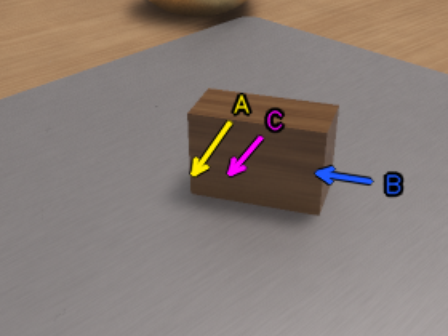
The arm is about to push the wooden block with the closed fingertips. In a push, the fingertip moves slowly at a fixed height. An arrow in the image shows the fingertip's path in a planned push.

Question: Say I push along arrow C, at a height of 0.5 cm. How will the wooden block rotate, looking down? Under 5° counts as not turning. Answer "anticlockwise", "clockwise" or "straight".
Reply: anticlockwise
